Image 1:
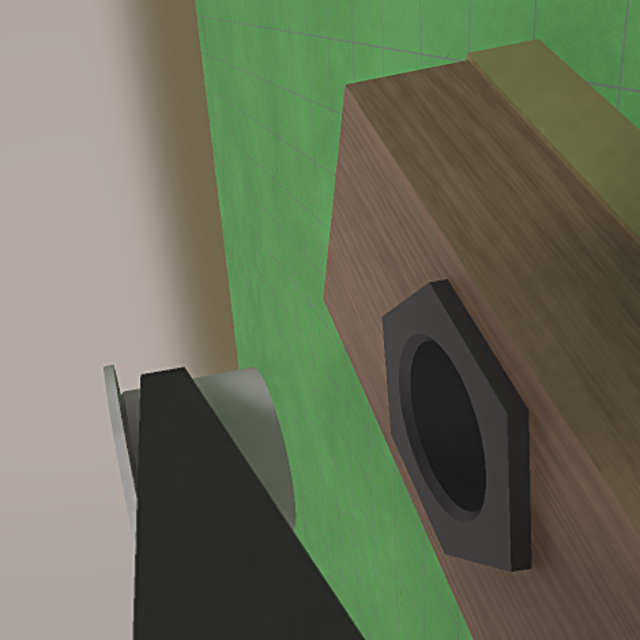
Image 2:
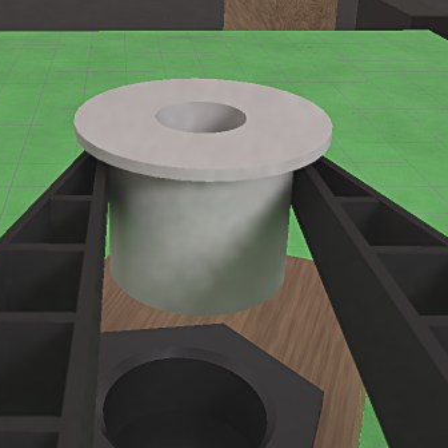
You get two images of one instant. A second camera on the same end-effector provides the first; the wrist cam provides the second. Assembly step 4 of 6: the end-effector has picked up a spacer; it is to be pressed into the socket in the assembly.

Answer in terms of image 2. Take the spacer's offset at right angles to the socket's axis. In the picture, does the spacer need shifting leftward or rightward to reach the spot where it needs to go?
It needs shifting leftward.

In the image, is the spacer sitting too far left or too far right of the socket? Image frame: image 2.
Right
